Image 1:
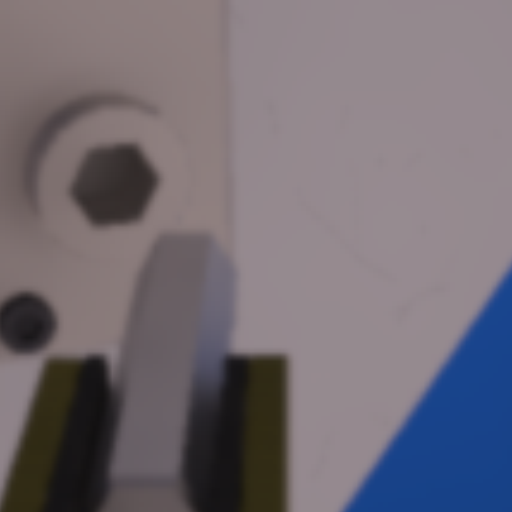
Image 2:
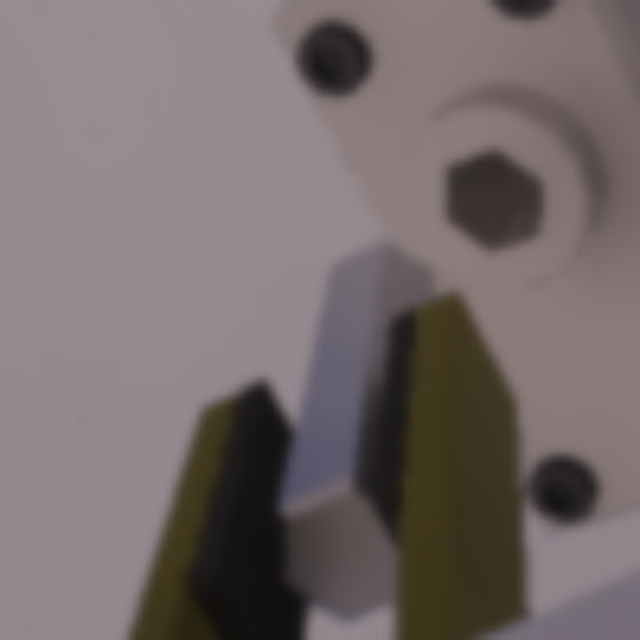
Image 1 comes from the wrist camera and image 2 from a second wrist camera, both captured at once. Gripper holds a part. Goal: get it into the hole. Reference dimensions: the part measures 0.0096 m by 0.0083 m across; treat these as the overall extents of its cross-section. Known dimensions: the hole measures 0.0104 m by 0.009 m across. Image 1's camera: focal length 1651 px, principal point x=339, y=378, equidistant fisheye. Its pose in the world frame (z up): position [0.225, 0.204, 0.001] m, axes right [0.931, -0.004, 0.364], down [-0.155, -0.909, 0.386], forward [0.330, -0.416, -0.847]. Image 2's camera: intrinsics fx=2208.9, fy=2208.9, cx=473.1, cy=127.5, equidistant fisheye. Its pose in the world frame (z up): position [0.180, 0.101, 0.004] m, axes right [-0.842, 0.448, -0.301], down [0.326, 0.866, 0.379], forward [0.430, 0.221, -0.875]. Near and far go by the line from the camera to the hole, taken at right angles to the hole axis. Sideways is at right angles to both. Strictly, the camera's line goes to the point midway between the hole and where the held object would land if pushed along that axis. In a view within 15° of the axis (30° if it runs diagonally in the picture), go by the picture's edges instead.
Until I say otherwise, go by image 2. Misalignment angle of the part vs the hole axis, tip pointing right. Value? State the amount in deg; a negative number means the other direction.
-9

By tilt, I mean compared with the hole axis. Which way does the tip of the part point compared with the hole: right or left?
Left

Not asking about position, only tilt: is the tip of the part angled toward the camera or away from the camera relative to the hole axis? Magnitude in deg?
Away, 18°
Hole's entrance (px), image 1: x=115, y=185
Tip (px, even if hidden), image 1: x=188, y=271
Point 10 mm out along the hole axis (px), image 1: x=139, y=213
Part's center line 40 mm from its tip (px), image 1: x=156, y=471
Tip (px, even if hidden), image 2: x=381, y=295
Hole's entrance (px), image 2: x=493, y=201
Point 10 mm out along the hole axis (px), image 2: x=458, y=250
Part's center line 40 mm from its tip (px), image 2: x=356, y=494
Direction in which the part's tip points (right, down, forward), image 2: [0.00, -0.24, 0.97]
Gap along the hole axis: 21.8 mm
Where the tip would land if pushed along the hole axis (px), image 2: x=465, y=184
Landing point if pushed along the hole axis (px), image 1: x=130, y=204

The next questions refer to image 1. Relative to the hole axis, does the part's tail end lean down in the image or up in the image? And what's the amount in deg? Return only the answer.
Down, 1°
